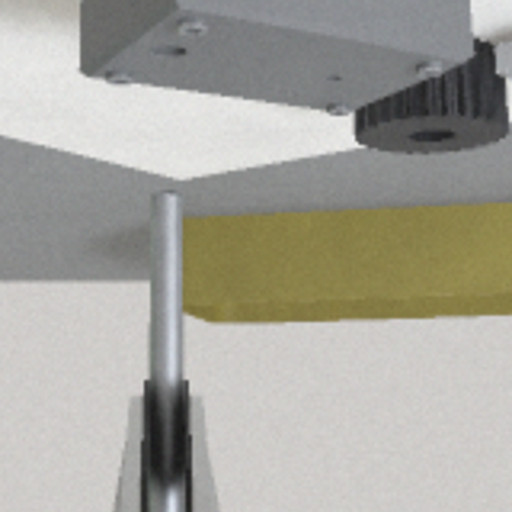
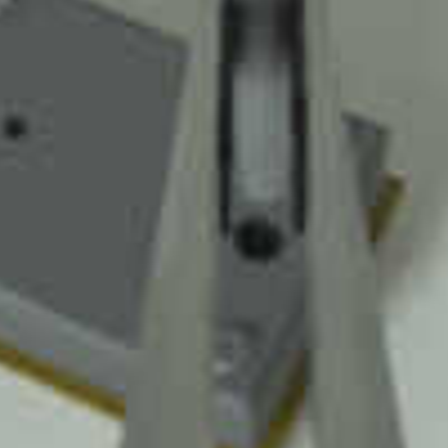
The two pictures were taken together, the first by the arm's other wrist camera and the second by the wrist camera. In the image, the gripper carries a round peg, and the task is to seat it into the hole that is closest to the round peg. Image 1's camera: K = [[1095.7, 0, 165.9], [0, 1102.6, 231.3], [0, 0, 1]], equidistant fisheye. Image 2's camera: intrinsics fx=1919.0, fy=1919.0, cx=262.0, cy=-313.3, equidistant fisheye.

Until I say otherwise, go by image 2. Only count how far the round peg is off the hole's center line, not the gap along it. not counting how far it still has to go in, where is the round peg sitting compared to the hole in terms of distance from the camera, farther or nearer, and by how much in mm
nearer, 1.8 mm
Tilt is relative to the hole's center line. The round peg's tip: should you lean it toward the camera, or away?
away
